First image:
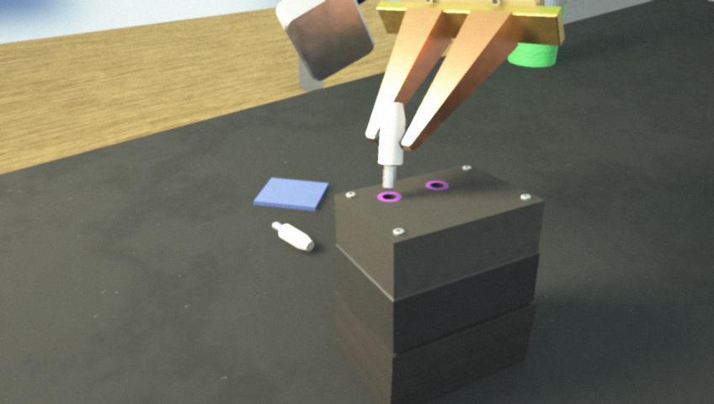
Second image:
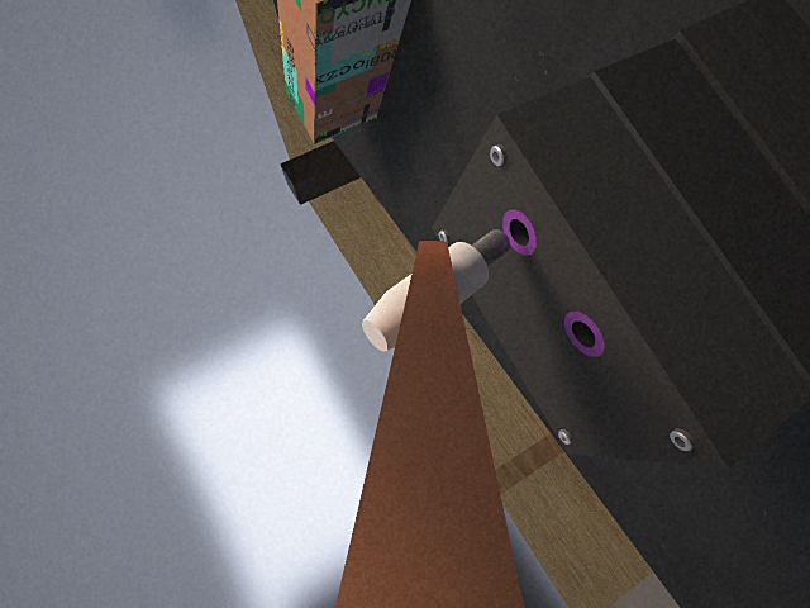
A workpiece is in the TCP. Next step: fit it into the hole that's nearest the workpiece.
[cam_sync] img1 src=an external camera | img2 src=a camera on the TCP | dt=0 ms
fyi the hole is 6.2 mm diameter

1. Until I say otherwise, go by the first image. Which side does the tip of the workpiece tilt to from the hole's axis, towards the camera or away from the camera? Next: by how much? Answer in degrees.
13.0 degrees towards

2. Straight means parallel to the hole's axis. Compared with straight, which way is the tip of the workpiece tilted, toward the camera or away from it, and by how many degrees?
Toward the camera, 13.0°

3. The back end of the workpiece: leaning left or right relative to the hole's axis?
Right

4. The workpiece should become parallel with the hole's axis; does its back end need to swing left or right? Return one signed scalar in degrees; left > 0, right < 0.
+3.6

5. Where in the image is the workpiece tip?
(388,188)

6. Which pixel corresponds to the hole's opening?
(389,196)

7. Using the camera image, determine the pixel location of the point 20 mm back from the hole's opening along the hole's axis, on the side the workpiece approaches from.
(389,153)

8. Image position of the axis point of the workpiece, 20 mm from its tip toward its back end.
(391,142)

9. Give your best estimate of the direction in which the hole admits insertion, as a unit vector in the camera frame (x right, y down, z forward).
[0.03, 0.91, 0.42]

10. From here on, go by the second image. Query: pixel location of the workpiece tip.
(501,239)

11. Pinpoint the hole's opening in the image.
(519,232)

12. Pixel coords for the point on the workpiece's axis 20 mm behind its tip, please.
(438,287)

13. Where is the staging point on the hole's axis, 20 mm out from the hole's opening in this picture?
(441,271)

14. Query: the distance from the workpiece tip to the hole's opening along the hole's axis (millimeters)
4.1

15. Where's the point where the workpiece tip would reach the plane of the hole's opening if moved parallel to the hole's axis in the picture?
(516,231)

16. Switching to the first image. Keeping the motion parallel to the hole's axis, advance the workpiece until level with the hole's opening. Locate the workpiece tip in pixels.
(388,197)
